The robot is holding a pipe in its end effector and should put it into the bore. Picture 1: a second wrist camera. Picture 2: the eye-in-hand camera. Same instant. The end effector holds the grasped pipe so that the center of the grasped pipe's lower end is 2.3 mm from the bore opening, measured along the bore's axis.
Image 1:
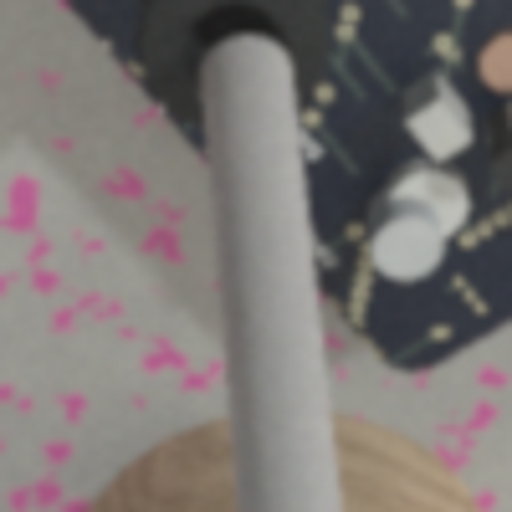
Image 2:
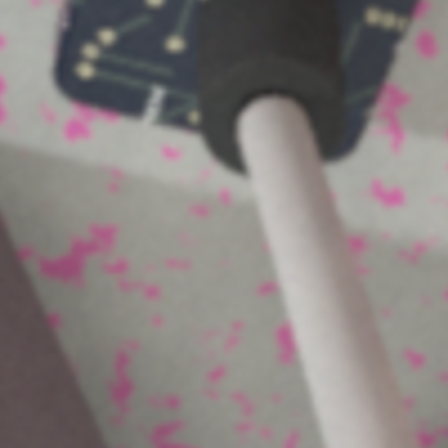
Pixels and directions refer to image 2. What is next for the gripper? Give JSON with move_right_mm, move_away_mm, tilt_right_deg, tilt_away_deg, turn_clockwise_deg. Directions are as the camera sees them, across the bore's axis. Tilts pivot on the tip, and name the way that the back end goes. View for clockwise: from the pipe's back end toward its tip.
{"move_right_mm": 0.0, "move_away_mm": 1.0, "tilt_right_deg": -7, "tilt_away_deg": 8, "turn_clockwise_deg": 0}
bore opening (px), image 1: x=234, y=50
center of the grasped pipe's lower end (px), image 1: x=246, y=73
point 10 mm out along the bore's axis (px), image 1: x=236, y=123
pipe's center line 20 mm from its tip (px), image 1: x=265, y=271
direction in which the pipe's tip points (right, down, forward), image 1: [-0.06, -0.84, 0.54]
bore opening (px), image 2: x=273, y=123
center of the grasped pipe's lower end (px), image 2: x=273, y=129
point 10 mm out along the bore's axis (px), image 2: x=275, y=187
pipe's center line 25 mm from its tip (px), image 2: x=316, y=267
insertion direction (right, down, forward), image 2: [-0.06, -0.71, 0.71]
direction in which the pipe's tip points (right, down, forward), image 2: [-0.18, -0.59, 0.79]
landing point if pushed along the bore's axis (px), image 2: x=272, y=114
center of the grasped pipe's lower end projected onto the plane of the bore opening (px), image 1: x=245, y=57
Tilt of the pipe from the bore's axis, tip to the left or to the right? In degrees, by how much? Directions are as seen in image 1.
2 degrees left
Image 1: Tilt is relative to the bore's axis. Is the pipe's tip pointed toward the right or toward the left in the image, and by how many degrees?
Toward the left, 2°
